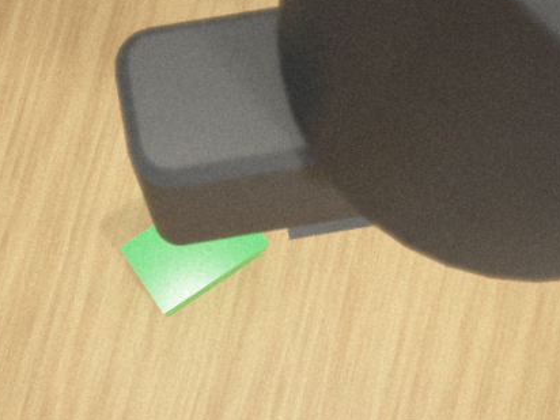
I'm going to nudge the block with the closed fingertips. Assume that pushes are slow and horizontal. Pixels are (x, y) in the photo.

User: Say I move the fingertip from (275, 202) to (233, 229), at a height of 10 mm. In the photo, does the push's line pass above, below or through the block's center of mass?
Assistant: Through it

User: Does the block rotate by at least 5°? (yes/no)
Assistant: no
